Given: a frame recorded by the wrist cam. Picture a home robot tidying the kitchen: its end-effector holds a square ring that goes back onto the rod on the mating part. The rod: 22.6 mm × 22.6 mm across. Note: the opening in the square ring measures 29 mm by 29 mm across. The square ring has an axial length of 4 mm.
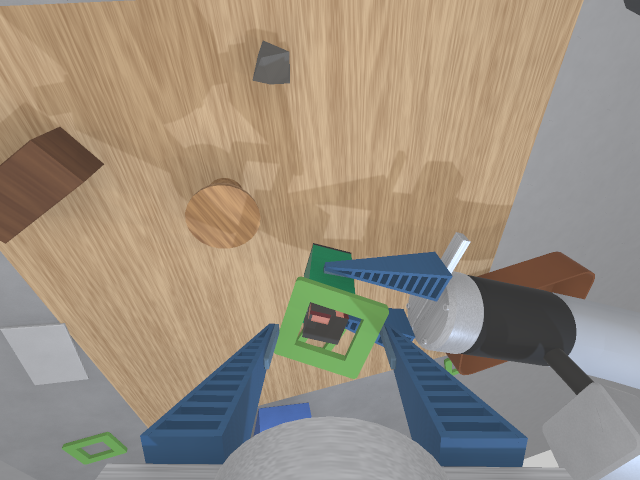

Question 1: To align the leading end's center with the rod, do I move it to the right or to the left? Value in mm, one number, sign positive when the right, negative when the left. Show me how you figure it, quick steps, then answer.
Leading end at [328, 327], rod at [324, 328]
Gap along the axis ≈ 11.5 mm
Pushed straight on, it lands at [329, 312]
Its miss has a component of 3.7 px to the right
Scale that way ≈ 1.71 px/mm
Offset = 3.7 / 1.71 = 2.2 mm
Answer: -2.2
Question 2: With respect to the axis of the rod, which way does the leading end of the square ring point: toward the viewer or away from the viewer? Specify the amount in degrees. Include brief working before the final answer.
Leading end at [328, 327]
10 mm back along its center line: [327, 340]
If it were straight, that would be at [328, 342]
The difference has a component of 2.0 px toward the viewer
At about 1.38 px/mm, that's 2.0 / 1.38 = 1.4 mm
Its tail end leans asin(1.4 / 10) = 8° that way, so its leading end points away from the viewer
Answer: Away, 8°
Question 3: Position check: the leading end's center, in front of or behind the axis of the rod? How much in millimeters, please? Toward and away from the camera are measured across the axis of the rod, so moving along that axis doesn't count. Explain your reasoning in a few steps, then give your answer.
Leading end at [328, 327], rod at [324, 328]
Gap along the axis ≈ 11.5 mm
Pushed straight on, it lands at [329, 312]
Its miss has a component of 15.8 px toward the viewer
Scale that way ≈ 1.26 px/mm
Offset = 15.8 / 1.26 = 12.5 mm
Answer: In front, 12.5 mm
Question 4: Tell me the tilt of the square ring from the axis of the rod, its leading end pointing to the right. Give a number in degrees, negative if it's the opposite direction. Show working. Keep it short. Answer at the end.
Leading end at [328, 327]
10 mm back along its center line: [327, 340]
If it were straight, that would be at [328, 342]
The difference has a component of 1.0 px to the left
At about 1.96 px/mm, that's 1.0 / 1.96 = 0.5 mm
Its tail end leans asin(0.5 / 10) = 3° that way, so its leading end points to the right
Answer: 3
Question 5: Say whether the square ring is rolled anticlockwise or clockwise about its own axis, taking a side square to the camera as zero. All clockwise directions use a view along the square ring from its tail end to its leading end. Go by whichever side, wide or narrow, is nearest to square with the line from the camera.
Clockwise
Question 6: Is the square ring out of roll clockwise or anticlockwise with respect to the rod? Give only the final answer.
Clockwise
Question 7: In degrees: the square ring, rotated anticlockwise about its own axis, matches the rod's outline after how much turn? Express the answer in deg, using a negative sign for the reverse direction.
2
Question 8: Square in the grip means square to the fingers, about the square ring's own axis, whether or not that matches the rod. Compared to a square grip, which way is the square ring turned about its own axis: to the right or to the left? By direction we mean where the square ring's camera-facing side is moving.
Right
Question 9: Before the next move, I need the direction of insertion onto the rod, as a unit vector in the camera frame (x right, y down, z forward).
[0.04, -0.49, 0.87]
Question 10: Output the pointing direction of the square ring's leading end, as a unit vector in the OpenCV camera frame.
[0.09, -0.35, 0.93]
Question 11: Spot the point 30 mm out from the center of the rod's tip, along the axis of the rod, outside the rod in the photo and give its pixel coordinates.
[323, 372]
